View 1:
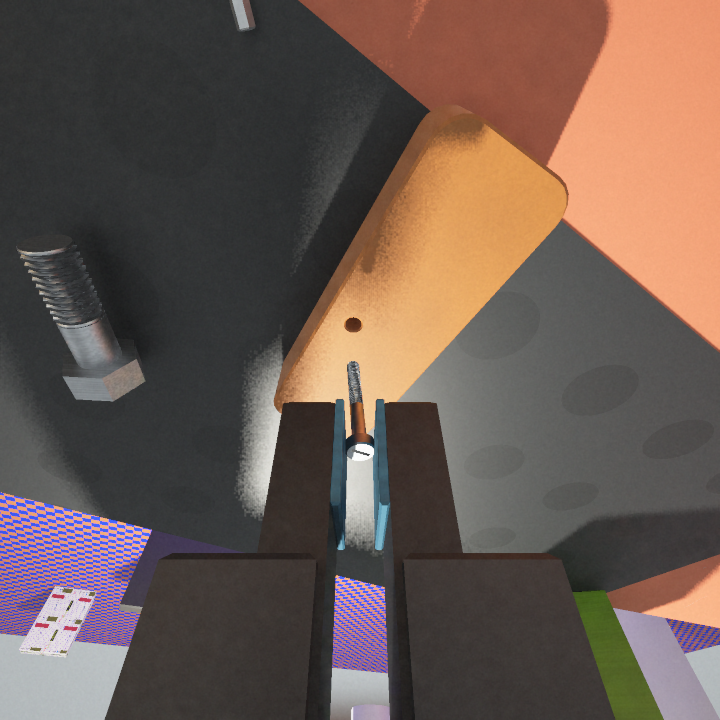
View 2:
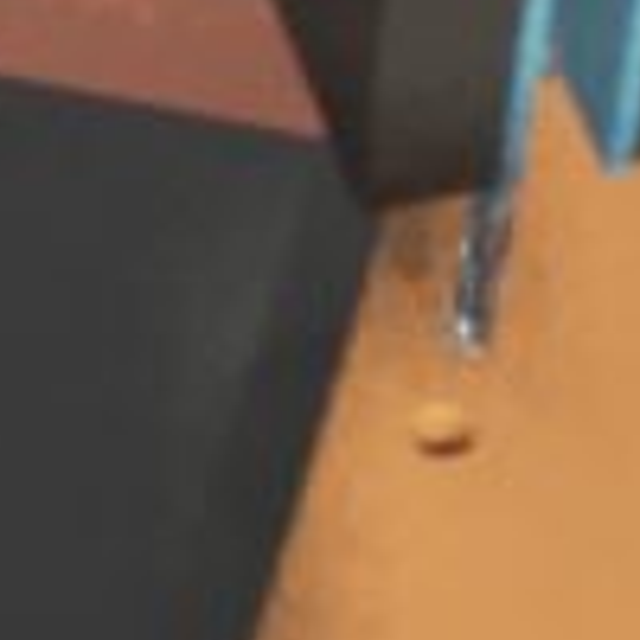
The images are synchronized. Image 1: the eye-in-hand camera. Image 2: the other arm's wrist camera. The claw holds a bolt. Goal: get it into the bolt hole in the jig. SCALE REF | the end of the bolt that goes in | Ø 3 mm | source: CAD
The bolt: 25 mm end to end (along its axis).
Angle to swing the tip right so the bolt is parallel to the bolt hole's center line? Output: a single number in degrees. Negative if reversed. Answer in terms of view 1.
+4.1
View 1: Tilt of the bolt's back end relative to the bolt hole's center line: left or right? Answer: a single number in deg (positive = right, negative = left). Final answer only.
+4.1
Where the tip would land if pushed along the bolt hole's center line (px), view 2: (459, 468)
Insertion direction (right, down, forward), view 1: [0.00, -0.64, 0.77]
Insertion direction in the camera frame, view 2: [0.02, 0.74, 0.67]
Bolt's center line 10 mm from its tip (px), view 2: (488, 220)
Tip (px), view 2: (469, 338)
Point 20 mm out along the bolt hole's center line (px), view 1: (352, 377)
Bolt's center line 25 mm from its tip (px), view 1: (360, 451)
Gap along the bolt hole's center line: 11.8 mm
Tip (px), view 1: (352, 365)
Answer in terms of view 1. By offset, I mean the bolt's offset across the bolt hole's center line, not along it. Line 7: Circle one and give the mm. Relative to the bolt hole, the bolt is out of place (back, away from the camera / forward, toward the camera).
Back, away from the camera, 3.7 mm
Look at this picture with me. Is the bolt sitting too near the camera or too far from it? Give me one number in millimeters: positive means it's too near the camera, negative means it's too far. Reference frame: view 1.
-3.7 mm
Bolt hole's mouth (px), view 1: (353, 324)
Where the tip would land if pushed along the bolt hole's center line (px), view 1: (353, 336)
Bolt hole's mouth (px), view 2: (441, 431)
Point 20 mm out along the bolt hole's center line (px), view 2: (457, 206)
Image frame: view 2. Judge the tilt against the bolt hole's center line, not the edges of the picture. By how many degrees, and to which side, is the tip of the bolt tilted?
3.7° to the left
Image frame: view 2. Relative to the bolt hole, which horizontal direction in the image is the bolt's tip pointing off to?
Left
